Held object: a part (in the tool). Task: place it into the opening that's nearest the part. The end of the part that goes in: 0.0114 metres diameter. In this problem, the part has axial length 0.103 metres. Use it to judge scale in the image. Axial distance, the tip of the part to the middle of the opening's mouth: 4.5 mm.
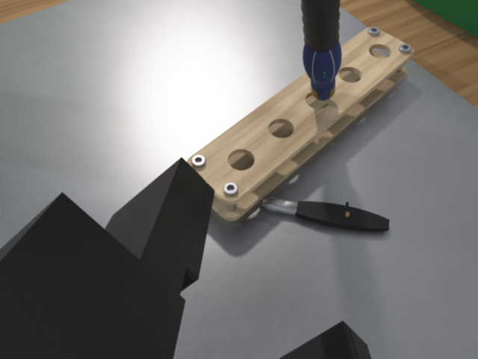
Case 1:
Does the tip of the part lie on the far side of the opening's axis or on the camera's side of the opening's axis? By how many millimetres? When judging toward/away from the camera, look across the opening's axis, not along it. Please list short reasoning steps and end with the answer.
Tip at (323, 90), opening at (317, 100)
Gap along the axis ≈ 4.5 mm
Pushed straight in, it lands at (321, 97)
Its miss has a component of 3.5 px away from the camera
Scale that way ≈ 1.45 px/mm
Offset = 3.5 / 1.45 = 2.4 mm
=> 2.4 mm to the far side

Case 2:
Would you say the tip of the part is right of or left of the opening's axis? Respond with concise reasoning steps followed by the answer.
Tip at (323, 90), opening at (317, 100)
Gap along the axis ≈ 4.5 mm
Pushed straight in, it lands at (321, 97)
Its miss has a component of 3.7 px right
Scale that way ≈ 2.05 px/mm
Offset = 3.7 / 2.05 = 1.8 mm
=> right

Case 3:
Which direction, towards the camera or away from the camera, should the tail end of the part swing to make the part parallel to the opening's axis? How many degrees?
18 deg away
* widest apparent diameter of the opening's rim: 24 px
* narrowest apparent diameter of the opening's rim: 17 px
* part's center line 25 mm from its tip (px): (322, 61)
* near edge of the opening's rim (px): (315, 108)
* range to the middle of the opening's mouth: 22.0 cm
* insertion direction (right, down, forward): [0.00, 0.57, 0.82]
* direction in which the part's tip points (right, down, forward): [0.20, 0.32, 0.93]
